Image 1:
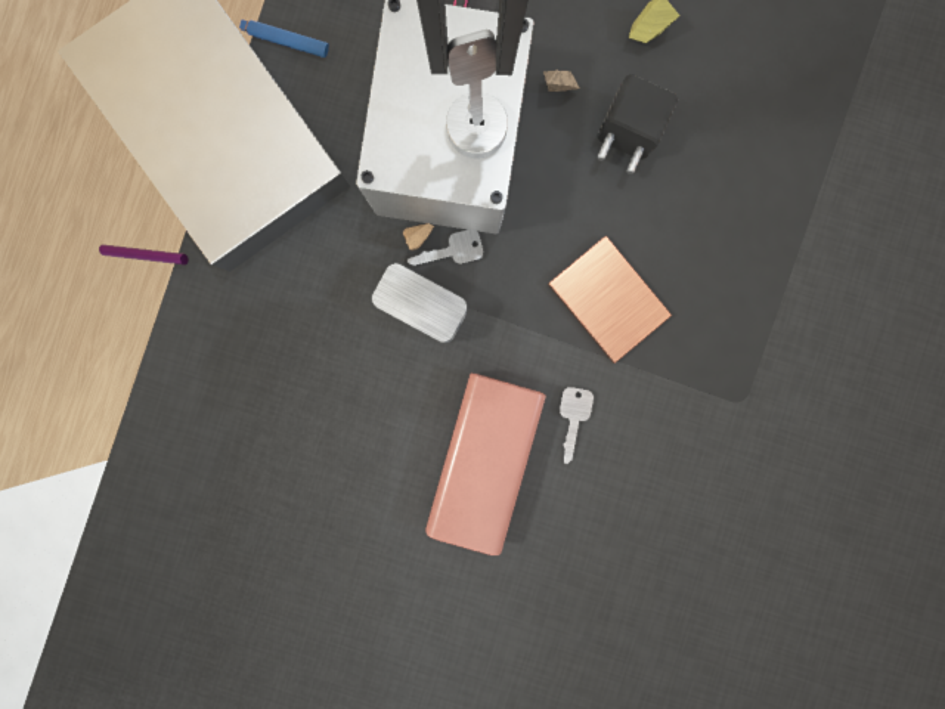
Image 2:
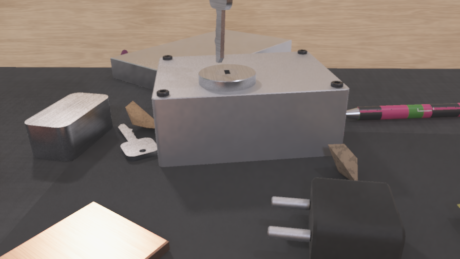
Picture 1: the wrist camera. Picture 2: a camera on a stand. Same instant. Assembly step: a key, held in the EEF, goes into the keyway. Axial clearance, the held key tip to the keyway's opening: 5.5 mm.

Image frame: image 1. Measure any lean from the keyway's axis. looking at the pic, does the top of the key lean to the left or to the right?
left
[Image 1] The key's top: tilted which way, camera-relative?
Away from the camera.
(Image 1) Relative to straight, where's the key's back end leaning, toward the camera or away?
It's leaning away from the camera.
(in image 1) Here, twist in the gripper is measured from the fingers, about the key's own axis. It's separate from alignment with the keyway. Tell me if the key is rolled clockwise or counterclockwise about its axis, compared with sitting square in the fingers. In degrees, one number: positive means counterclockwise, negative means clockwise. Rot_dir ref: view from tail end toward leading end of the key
14.9
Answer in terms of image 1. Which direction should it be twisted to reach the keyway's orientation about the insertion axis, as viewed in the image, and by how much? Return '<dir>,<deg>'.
clockwise,23.3
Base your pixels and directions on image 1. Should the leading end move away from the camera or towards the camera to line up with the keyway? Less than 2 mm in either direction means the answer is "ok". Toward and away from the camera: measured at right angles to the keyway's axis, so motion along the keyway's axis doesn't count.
Away
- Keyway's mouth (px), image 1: (477,121)
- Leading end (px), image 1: (475,123)
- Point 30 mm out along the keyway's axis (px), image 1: (478,77)
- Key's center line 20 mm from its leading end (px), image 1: (473,92)
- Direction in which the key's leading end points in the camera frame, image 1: [0.05, 0.08, 1.00]
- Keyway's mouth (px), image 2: (227,72)
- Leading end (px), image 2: (218,62)
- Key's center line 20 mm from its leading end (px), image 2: (219,23)
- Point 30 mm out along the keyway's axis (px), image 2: (226,14)
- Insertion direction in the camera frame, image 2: [0.01, 0.90, 0.43]
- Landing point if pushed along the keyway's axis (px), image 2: (219,72)
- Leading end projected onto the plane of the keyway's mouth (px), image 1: (475,130)
